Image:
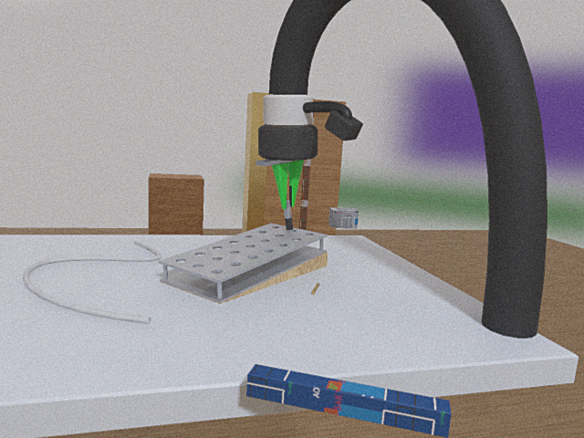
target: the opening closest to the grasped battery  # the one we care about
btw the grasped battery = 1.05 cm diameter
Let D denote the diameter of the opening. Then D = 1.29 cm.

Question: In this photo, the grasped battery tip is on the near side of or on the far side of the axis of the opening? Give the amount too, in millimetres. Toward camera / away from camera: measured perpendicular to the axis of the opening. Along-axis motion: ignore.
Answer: Can't tell exactly from this view: probably between 12.0 mm to the near side and 10.0 mm to the far side. I'd look again from closer, or from another side.
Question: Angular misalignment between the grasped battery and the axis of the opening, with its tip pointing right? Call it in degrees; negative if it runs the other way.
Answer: 7
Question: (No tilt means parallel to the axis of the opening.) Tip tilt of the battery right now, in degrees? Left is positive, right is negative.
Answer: -7°
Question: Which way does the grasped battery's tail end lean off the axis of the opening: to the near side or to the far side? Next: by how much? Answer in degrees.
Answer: Unclear from this view: probably between 34° to the near side and 1° to the far side. A closer look or another angle would help.
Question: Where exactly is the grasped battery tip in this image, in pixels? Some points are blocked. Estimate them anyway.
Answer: [289, 229]
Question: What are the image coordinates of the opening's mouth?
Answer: [292, 230]
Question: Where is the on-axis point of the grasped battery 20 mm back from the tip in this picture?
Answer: [288, 216]
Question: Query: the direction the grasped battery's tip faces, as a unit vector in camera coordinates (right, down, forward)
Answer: [0.12, 0.94, 0.33]
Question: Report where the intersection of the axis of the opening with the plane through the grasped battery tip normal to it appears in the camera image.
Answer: [292, 229]
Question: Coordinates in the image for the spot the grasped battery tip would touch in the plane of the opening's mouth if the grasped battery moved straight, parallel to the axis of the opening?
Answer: [289, 231]
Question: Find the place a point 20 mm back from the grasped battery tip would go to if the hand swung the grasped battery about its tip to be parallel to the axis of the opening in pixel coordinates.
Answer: [289, 216]
